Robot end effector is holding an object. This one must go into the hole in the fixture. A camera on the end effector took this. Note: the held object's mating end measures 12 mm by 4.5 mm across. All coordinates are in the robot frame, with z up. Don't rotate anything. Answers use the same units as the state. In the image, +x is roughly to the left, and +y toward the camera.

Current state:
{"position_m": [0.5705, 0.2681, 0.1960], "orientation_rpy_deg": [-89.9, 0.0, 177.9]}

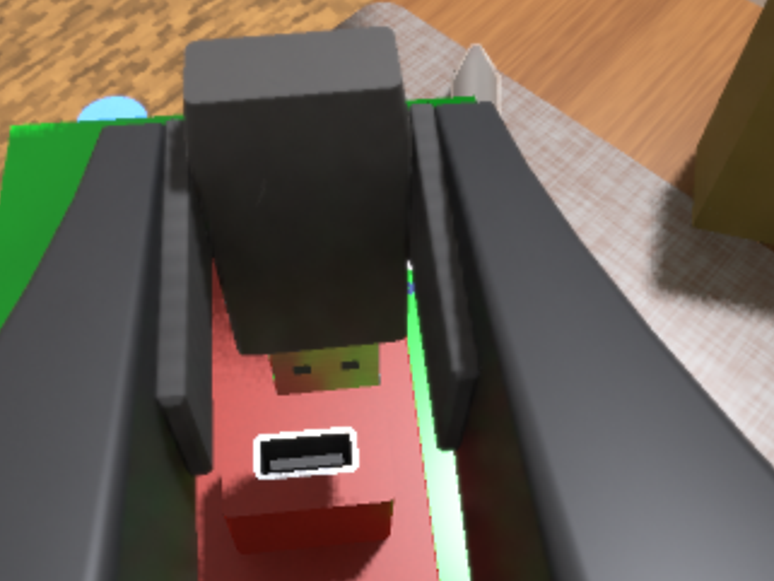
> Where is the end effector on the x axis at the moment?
0.5705
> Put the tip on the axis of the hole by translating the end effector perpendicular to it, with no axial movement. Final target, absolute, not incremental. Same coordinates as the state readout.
[0.5740, 0.2697, 0.1960]
